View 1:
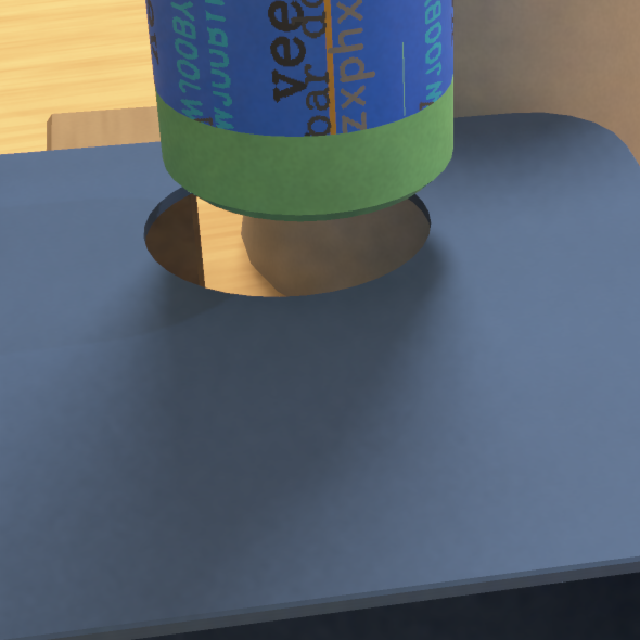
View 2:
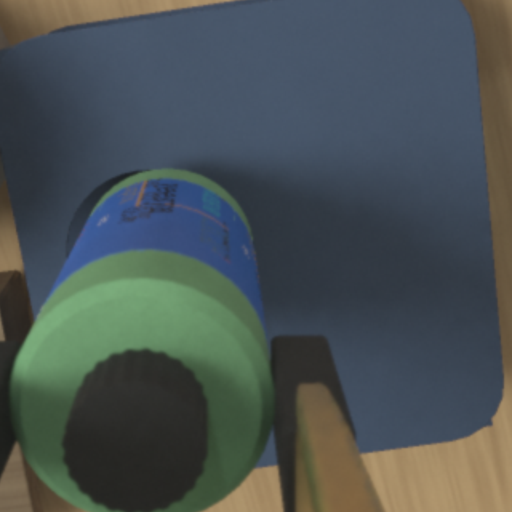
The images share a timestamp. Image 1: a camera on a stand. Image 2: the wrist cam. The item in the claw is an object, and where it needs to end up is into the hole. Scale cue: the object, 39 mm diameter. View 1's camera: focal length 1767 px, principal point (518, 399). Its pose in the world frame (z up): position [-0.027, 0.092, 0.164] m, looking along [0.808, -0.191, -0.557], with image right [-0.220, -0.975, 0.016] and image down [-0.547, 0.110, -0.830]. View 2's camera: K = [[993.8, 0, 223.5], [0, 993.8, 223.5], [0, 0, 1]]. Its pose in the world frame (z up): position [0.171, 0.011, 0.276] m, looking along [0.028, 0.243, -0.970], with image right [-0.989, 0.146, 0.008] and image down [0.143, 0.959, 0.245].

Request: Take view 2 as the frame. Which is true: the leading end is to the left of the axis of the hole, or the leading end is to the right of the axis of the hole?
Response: Right

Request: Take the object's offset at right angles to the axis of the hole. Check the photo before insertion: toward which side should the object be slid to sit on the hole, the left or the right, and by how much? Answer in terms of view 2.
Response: The left, 4.2 mm

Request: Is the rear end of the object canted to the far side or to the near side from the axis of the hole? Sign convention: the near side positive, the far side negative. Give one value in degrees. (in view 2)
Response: 0

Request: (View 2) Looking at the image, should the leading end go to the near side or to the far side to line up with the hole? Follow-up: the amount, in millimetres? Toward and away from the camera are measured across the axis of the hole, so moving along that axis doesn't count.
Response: 4.7 mm to the far side

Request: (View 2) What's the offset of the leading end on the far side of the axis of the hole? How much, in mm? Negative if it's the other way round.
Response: -4.7
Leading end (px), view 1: (309, 160)
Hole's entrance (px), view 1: (288, 224)
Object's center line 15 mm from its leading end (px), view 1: (304, 56)
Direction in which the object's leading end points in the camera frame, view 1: [-0.02, 0.83, 0.56]
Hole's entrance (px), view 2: (149, 252)
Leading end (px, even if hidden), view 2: (168, 250)
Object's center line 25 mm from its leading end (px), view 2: (162, 284)
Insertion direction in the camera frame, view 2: [-0.01, -0.24, 0.97]
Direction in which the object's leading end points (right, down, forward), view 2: [-0.01, -0.24, 0.97]
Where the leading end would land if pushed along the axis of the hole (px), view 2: (170, 236)
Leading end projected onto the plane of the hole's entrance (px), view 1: (314, 241)
